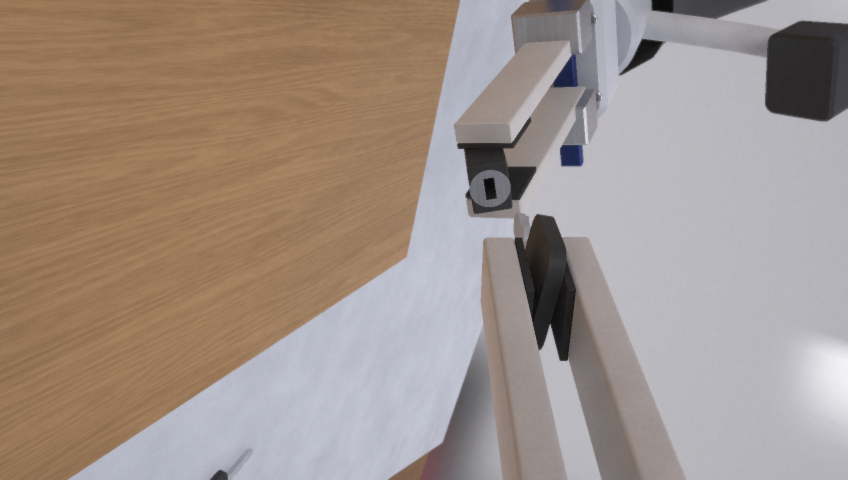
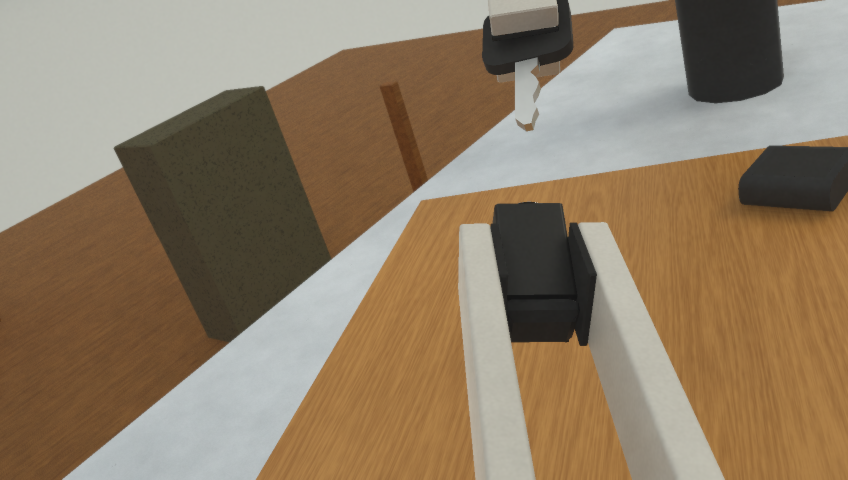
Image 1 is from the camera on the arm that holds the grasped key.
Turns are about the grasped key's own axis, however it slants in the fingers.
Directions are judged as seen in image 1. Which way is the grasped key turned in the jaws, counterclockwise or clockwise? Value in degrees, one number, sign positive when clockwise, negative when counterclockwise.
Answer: +10

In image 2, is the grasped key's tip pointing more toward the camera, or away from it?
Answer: toward

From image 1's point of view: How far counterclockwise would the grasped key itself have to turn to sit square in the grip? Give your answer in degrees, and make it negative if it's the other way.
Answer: +10

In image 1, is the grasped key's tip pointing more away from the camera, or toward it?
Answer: away
